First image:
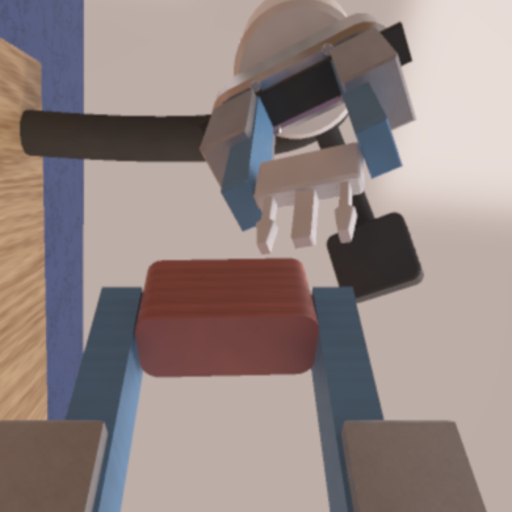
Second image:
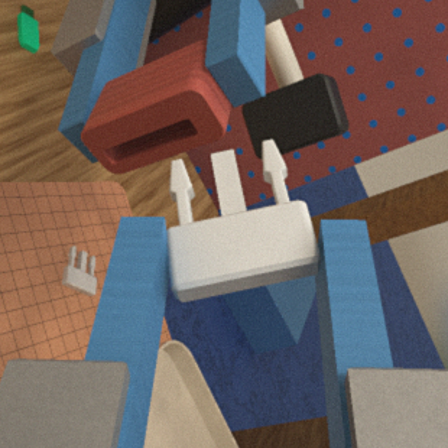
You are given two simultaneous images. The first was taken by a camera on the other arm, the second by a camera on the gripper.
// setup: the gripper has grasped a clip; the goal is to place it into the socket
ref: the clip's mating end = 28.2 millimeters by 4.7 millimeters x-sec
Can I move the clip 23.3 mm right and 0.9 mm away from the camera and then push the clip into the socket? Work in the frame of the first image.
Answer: Not yet. That move goes the wrong way. Tilt the clip's rear end 12° left and 14° away from the camera, pivoting on its leading end. Turn it 20° counterclockwise, as seen from its rear end. Move the clip 23.3 mm left and 0.9 mm away from the camera. Then slide it straight in.

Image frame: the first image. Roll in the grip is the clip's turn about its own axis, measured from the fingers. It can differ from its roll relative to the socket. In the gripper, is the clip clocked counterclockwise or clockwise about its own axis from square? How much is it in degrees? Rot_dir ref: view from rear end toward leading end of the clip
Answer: Counterclockwise, 7°
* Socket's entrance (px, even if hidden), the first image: (218, 280)
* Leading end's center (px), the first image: (302, 242)
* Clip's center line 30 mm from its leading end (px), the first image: (309, 172)
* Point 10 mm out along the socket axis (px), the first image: (218, 259)
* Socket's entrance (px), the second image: (148, 142)
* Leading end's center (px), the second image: (223, 156)
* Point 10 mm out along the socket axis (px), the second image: (140, 166)
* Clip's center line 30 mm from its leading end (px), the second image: (243, 260)
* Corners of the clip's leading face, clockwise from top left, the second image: (170, 161), (273, 139), (274, 151), (174, 173)
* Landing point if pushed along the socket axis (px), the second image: (229, 127)
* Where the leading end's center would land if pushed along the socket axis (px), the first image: (309, 266)
